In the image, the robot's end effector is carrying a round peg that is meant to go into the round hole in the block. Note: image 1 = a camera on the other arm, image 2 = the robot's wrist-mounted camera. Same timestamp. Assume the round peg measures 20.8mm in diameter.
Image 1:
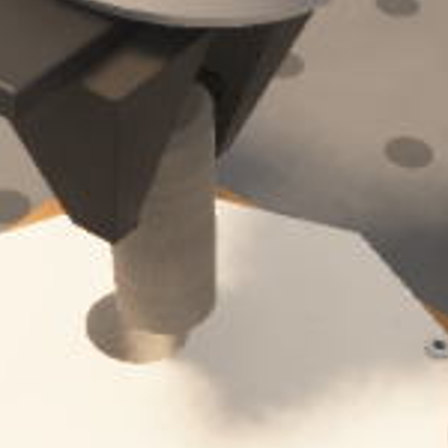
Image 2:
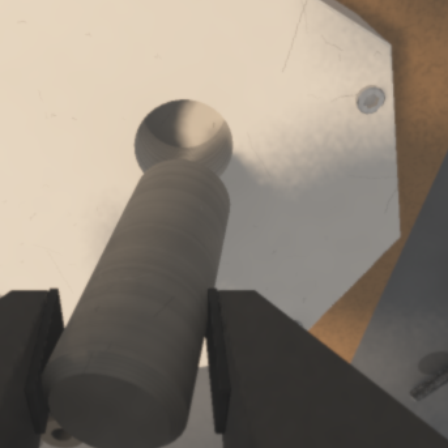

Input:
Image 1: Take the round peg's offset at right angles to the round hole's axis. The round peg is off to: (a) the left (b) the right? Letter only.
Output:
b

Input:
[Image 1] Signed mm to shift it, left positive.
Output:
6 mm

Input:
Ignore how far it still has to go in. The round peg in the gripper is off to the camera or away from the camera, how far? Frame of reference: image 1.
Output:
To the camera, 3 mm.

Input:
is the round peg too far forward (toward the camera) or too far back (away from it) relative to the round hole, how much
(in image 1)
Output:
too far forward, 3 mm

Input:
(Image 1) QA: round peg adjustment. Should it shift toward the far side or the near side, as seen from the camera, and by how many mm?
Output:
Far side, 3 mm

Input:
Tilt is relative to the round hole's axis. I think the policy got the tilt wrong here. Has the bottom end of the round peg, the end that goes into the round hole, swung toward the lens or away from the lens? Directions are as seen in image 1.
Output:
away

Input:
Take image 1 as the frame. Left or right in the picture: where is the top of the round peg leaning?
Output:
Left

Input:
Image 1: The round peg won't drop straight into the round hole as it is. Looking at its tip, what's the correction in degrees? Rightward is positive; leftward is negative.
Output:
-5°
